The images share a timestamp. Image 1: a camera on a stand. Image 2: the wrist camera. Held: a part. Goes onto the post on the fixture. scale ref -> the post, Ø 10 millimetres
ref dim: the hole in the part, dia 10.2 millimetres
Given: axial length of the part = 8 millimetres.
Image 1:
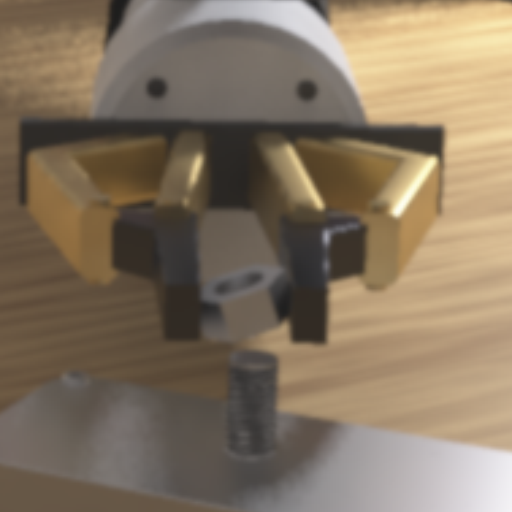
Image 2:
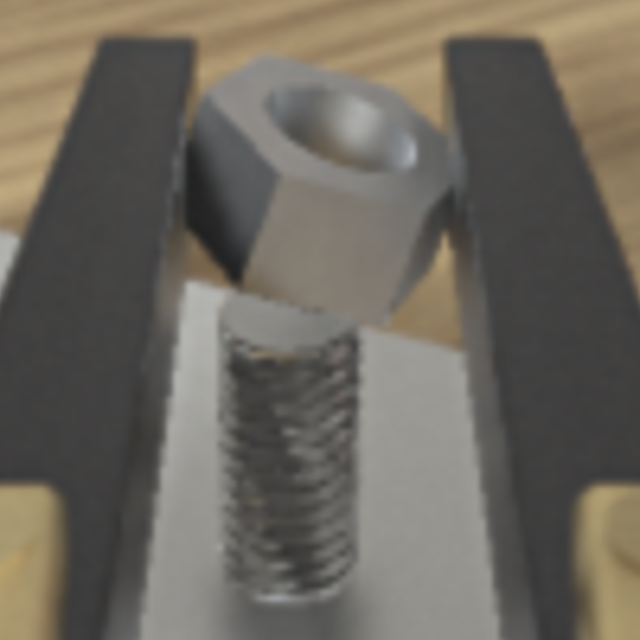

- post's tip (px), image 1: (254, 357)
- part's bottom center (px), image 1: (251, 323)
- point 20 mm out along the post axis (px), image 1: (257, 257)
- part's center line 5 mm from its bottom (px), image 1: (243, 300)
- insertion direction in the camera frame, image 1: [0.01, 0.95, 0.31]
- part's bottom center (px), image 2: (298, 240)
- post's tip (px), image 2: (288, 310)
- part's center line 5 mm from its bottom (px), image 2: (323, 174)
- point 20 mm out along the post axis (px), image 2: (287, 34)
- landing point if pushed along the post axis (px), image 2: (298, 324)
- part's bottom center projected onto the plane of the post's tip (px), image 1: (250, 354)
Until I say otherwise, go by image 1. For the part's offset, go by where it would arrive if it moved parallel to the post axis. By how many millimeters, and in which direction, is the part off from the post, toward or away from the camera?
1.6 mm away from the camera
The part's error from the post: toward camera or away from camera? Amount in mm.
Away from camera, 1.6 mm.
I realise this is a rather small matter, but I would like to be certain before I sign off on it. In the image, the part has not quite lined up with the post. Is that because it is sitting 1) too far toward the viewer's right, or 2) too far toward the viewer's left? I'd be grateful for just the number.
2
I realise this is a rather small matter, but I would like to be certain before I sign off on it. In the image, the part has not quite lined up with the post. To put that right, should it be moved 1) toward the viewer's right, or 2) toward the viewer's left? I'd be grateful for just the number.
1
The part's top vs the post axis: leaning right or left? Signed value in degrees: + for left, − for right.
19
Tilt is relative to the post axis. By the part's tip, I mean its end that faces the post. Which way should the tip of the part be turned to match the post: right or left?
Left
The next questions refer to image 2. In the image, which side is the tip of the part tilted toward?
Left
